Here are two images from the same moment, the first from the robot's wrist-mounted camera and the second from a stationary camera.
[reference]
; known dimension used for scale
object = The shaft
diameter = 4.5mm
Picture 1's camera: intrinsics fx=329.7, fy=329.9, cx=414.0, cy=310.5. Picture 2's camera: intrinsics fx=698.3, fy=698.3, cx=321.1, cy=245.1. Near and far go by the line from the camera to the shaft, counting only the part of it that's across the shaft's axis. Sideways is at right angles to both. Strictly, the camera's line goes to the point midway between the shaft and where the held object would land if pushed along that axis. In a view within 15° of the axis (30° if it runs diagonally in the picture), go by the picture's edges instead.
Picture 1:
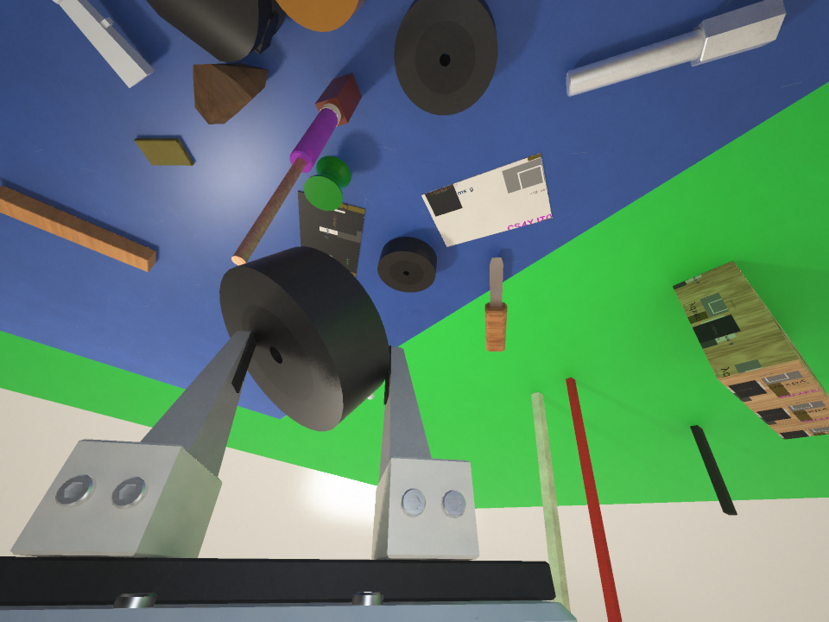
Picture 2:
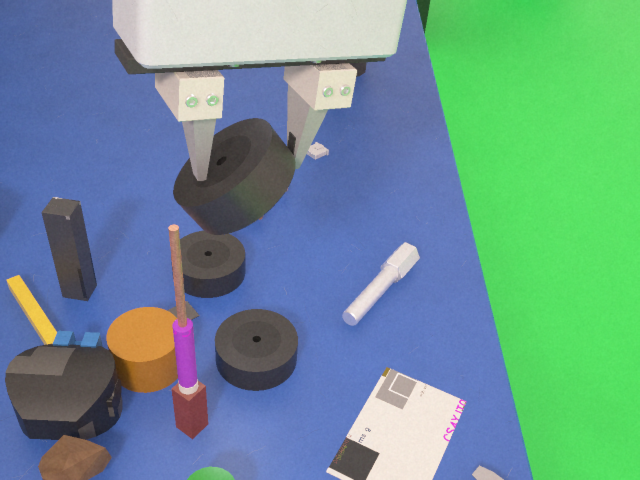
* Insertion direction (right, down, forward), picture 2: [-0.07, 0.75, 0.65]
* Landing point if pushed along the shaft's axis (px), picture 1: (339, 291)
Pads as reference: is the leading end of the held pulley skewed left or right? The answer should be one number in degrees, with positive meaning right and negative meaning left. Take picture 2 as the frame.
38
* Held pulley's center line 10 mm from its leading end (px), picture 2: (233, 175)
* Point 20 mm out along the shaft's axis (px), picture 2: (170, 191)
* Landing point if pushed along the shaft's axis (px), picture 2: (247, 216)
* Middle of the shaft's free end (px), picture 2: (173, 227)
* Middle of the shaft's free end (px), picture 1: (238, 261)
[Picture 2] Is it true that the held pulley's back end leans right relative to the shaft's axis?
No
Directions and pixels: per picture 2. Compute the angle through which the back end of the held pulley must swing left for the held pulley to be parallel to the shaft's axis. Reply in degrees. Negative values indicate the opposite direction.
-35
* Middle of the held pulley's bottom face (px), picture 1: (327, 324)
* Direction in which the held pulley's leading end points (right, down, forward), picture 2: [0.51, 0.62, 0.59]
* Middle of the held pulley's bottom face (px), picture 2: (247, 190)
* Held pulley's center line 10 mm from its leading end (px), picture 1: (302, 339)
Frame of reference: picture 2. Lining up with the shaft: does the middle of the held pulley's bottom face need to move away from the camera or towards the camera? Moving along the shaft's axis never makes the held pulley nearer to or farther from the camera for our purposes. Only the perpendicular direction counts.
Towards
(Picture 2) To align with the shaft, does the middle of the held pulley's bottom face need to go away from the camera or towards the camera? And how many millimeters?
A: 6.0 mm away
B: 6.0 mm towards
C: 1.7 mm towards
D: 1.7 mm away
B
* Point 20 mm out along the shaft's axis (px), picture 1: (208, 309)
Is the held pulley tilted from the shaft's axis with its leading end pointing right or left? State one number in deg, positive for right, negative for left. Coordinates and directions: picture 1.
35
